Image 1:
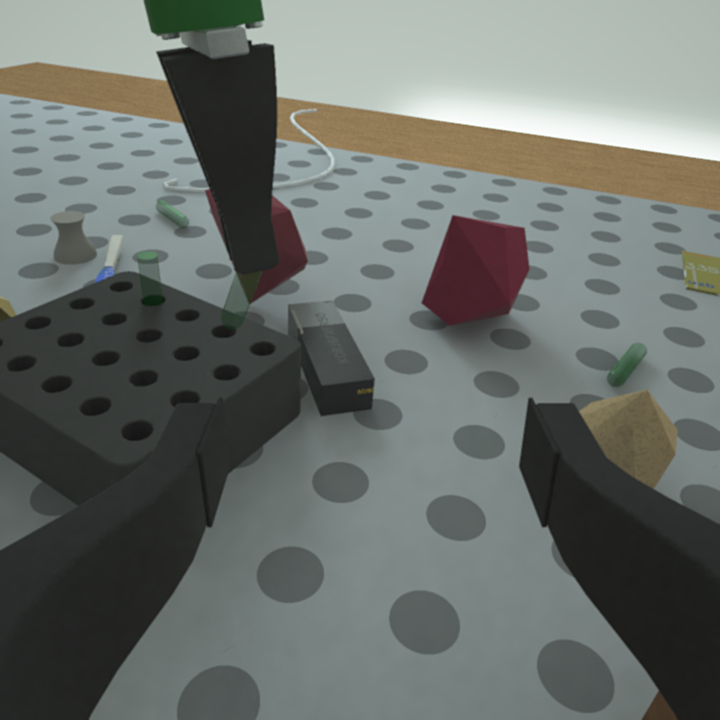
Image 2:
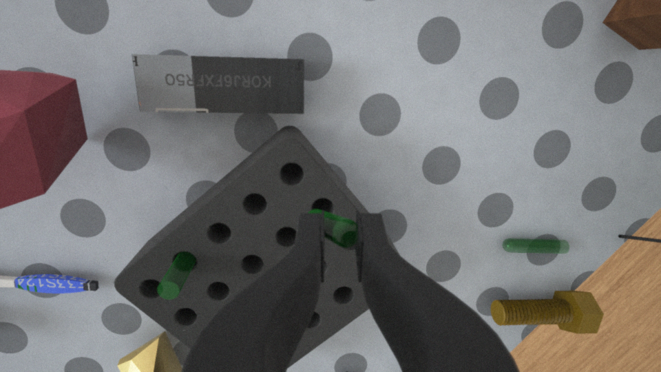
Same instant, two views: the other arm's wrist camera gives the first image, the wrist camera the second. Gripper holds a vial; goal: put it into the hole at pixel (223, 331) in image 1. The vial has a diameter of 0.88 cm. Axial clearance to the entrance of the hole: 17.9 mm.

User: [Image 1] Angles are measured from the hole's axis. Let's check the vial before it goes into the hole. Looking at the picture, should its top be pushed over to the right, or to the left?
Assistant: Left
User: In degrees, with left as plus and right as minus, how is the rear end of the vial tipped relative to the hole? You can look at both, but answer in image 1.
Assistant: -18°
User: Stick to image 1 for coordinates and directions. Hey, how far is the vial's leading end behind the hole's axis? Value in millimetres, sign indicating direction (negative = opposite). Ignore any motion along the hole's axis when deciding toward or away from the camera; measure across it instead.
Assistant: -25.7
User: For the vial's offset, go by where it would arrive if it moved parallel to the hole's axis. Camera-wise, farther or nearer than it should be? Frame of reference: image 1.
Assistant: Nearer
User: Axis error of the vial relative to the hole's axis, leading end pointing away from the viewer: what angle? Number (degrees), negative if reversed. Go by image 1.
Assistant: 10
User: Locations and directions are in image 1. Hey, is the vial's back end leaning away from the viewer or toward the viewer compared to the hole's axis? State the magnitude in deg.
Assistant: toward, 10°
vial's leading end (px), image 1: [229, 325]
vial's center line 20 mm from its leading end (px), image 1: [243, 286]
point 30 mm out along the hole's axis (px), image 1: [219, 268]
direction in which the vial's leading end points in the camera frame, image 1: [-0.38, 0.71, 0.59]
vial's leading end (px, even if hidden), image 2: [313, 218]
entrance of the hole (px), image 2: [255, 204]
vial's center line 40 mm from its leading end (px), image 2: [344, 232]
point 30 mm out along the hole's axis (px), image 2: [246, 233]
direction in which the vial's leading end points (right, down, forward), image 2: [-0.29, -0.02, 0.96]
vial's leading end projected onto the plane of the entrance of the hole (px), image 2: [311, 203]
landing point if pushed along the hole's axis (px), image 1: [231, 363]
